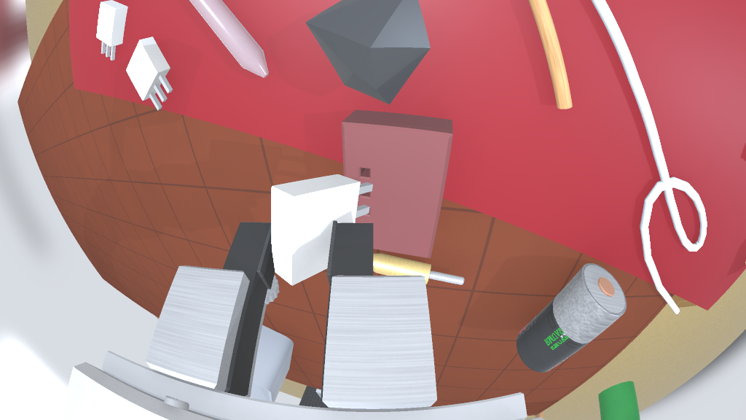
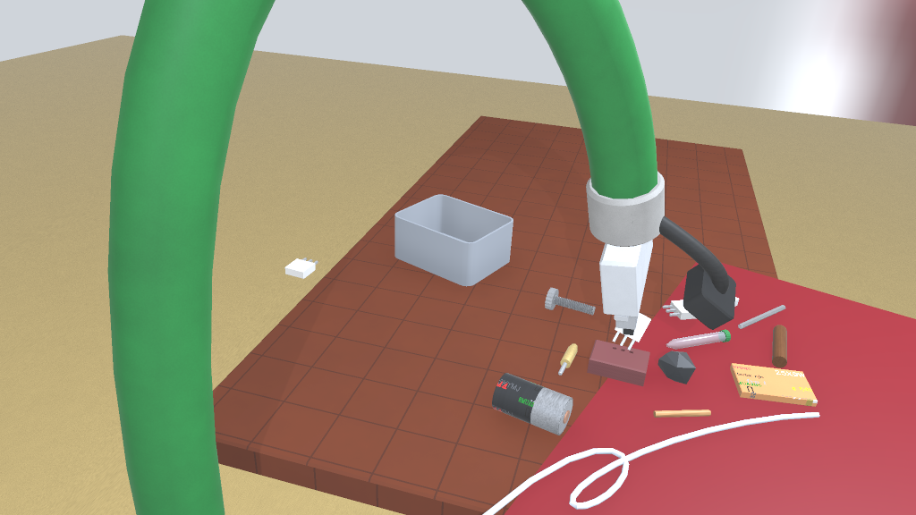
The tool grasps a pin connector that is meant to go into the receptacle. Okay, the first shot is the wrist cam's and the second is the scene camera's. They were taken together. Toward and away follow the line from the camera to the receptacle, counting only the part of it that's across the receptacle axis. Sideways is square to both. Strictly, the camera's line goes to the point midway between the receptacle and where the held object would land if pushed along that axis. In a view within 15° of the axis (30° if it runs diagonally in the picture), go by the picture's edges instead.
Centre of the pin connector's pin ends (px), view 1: (366, 208)
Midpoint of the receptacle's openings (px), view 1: (364, 193)
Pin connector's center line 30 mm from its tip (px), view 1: (297, 232)
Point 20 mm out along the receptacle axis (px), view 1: (347, 227)
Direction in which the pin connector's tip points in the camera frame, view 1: [0.59, -0.21, 0.78]
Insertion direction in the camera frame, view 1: [0.24, -0.57, 0.79]
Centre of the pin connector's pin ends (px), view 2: (621, 345)
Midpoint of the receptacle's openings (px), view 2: (622, 349)
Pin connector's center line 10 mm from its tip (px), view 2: (626, 336)
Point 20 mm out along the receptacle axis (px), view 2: (626, 332)
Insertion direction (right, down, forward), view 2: [-0.05, 0.88, 0.47]
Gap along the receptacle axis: 0.0059 m
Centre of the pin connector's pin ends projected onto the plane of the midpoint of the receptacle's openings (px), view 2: (620, 350)
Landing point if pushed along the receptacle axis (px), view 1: (370, 199)

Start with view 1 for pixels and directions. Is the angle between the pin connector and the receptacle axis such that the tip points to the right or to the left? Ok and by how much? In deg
Right, 28°

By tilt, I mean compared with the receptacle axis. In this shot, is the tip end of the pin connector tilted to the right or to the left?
It's tilted to the right.

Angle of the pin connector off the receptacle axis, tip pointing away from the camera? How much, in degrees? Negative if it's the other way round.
+8

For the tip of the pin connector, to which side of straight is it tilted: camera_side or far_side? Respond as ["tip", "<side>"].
["tip", "far_side"]

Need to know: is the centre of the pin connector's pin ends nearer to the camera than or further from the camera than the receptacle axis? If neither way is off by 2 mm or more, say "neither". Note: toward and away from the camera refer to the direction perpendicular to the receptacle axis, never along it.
neither

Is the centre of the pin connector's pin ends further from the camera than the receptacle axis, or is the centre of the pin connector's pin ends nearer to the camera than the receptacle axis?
Further

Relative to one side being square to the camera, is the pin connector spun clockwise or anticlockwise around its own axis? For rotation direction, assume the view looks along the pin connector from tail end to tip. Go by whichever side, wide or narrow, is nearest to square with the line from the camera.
Clockwise
